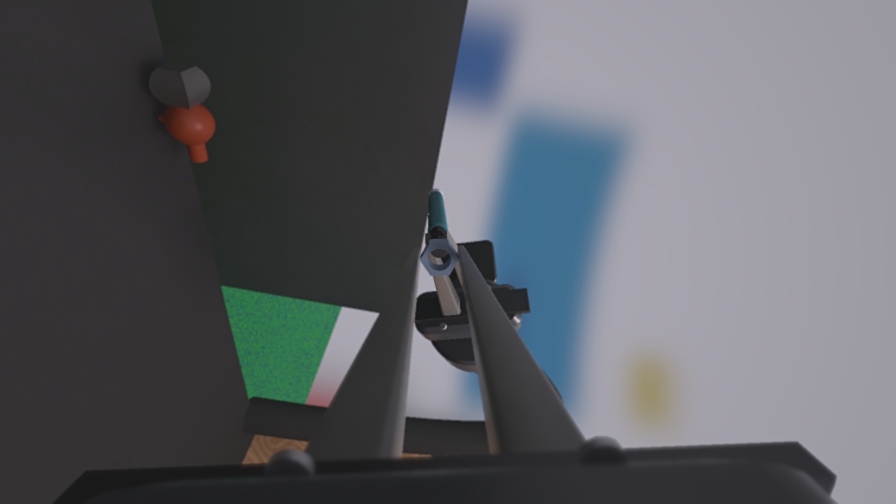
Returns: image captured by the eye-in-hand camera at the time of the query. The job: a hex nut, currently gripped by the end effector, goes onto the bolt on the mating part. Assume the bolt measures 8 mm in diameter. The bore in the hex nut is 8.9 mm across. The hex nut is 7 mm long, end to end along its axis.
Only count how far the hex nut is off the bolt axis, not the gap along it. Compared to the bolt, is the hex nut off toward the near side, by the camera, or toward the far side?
Toward the near side, 3 mm.
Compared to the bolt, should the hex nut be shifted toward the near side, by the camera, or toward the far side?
Toward the far side, 3 mm.
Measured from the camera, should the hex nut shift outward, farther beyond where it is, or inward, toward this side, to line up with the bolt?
Outward
